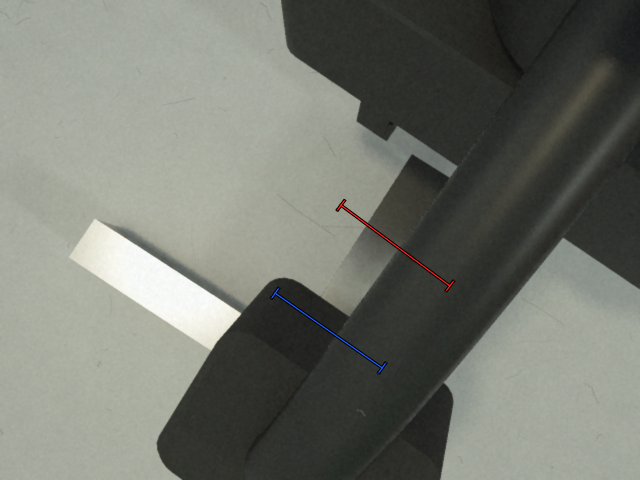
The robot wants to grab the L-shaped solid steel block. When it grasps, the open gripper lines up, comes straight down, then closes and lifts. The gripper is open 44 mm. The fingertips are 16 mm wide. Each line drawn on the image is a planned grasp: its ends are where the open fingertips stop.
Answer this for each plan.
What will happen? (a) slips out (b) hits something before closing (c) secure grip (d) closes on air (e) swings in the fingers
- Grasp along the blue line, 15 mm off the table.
c
